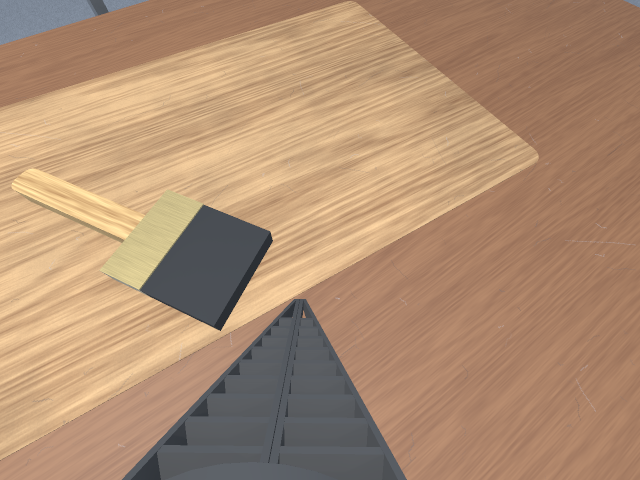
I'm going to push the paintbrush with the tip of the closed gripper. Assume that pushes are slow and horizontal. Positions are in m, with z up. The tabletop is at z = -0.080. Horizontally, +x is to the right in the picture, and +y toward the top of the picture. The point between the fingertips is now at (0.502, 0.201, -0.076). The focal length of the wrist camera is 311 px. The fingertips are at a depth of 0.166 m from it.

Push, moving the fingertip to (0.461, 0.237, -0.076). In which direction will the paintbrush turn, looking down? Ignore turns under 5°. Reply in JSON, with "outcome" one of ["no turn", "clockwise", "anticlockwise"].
{"outcome": "anticlockwise"}

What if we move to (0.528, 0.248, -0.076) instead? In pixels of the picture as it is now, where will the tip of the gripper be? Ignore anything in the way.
(344, 227)

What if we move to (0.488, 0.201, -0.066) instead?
(271, 297)
